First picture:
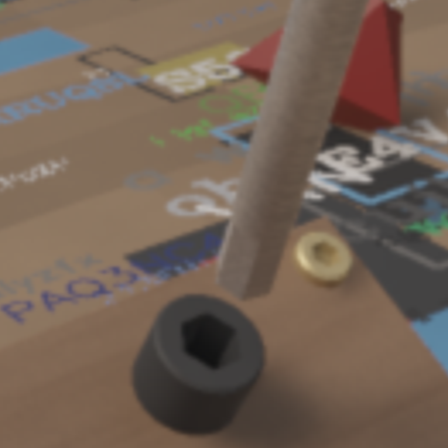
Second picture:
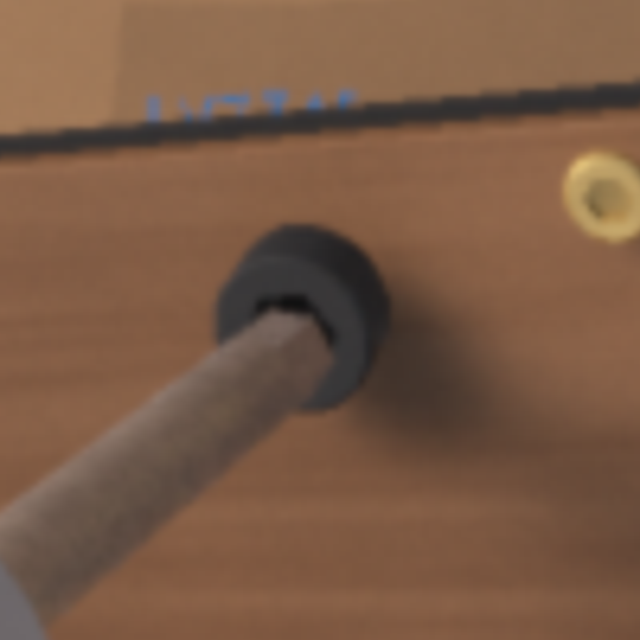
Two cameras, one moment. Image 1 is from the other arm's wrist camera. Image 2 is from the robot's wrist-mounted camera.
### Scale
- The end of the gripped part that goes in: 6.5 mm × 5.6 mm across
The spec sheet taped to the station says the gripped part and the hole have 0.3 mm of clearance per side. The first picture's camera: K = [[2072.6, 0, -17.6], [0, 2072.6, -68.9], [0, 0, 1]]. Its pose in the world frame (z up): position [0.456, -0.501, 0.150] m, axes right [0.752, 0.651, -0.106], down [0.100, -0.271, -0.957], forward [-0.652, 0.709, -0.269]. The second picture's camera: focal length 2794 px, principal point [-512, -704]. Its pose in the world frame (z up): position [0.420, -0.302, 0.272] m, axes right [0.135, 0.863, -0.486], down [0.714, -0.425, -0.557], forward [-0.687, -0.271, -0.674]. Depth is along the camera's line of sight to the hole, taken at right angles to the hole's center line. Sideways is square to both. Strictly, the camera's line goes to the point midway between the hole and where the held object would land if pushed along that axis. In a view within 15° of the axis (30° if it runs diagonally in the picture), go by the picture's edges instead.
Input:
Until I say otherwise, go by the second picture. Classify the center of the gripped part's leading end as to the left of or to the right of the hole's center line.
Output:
right
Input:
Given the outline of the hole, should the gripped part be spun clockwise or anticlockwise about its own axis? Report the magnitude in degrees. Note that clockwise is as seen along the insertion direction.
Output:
12° anticlockwise
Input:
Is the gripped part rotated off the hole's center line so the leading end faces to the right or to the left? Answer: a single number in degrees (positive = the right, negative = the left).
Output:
7
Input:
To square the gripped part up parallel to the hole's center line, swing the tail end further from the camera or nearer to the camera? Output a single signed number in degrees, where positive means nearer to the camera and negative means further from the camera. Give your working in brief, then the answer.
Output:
Leading end at [293, 351]
50 mm back along its center line: [47, 550]
If it were straight, that would be at [125, 637]
The difference has a component of 19.3 px nearer to the camera
At about 15.01 px/mm, that's 19.3 / 15.01 = 1.3 mm
Its tail end leans asin(1.3 / 50) = 1° that way, so its leading end points further from the camera
=> -1
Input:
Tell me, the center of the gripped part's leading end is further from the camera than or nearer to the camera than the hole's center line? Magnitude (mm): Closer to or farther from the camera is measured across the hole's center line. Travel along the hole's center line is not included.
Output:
2.6 mm nearer
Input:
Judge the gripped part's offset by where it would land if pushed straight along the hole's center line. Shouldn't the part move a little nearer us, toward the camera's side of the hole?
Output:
No
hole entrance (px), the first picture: [210, 341]
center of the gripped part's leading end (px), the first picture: [243, 278]
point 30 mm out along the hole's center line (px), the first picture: [305, 168]
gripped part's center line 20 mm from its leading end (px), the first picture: [283, 151]
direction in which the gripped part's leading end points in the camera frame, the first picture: [-0.11, 0.73, 0.67]
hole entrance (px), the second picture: [290, 336]
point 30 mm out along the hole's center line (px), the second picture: [202, 482]
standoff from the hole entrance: 8.2 mm
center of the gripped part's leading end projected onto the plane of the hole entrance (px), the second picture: [314, 315]
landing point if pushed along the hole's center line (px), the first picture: [218, 322]
